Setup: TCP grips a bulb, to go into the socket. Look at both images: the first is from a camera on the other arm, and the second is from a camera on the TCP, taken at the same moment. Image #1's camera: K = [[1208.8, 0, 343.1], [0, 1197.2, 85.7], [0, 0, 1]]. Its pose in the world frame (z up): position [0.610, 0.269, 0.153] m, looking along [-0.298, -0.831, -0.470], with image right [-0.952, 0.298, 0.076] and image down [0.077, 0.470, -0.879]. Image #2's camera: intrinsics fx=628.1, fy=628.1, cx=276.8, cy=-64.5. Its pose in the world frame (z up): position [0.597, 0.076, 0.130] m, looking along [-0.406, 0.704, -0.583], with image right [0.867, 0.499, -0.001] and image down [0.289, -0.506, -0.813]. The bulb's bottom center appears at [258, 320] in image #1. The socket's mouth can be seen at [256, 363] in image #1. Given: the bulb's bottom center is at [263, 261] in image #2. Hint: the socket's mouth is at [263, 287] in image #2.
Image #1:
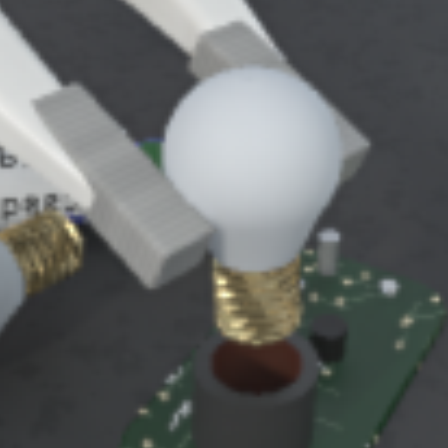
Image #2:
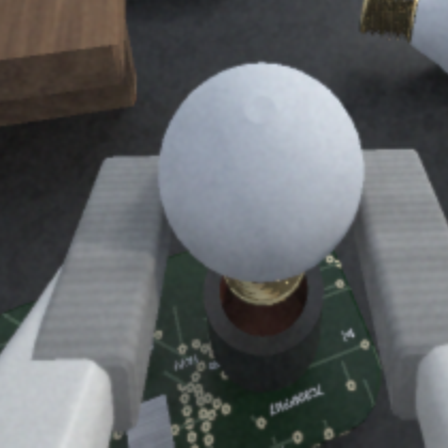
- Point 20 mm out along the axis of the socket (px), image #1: [262, 265]
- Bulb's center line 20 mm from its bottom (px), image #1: [255, 214]
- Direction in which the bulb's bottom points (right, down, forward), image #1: [0.00, 0.91, 0.42]
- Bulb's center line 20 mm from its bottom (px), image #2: [262, 203]
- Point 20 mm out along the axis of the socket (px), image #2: [261, 224]
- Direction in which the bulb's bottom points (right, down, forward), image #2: [-0.01, 0.75, 0.66]
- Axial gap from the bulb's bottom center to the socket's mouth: 9.1 mm
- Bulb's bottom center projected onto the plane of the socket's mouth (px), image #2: [263, 287]
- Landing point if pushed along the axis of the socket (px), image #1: [256, 363]
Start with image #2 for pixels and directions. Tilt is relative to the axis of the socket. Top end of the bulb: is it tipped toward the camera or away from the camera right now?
toward
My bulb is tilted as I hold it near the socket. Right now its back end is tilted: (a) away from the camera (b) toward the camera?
b
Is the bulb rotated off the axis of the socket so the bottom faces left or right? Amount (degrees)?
0°
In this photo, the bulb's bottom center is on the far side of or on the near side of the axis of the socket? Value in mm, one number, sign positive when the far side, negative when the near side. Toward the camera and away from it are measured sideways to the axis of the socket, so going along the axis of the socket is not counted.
0.0
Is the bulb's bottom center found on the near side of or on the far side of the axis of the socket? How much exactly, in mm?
0.0 mm
